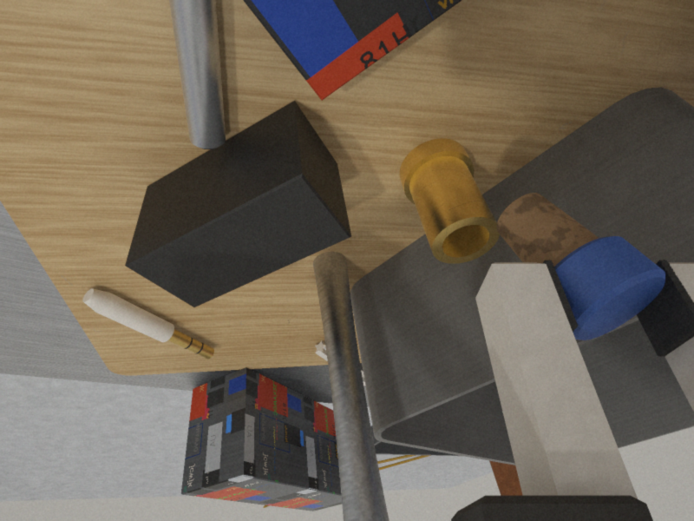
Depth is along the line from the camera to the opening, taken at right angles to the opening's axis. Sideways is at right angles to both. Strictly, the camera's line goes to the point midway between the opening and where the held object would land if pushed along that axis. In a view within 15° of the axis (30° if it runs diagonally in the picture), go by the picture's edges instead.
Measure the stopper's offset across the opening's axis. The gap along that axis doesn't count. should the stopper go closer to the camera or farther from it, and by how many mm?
farther from the camera, 21.6 mm
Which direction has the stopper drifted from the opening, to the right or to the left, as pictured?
It has drifted to the right.
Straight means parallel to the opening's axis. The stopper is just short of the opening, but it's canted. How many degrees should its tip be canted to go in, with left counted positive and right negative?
-13.2°
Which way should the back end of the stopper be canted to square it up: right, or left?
It should be canted left.
